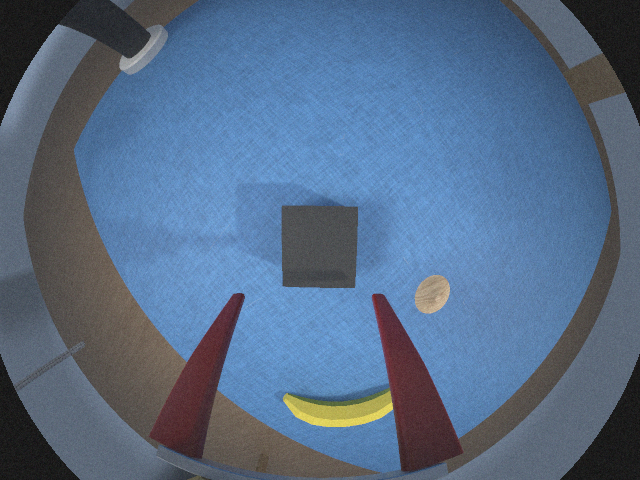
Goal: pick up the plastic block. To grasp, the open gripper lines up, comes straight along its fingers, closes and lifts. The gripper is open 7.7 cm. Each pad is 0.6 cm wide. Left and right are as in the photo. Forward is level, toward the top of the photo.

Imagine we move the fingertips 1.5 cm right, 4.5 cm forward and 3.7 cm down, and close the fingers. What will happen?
It's held firmly, and lifts cleanly.

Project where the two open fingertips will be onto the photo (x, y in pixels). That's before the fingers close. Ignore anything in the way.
(278, 220) and (382, 219)

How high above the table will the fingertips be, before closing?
2.3 cm
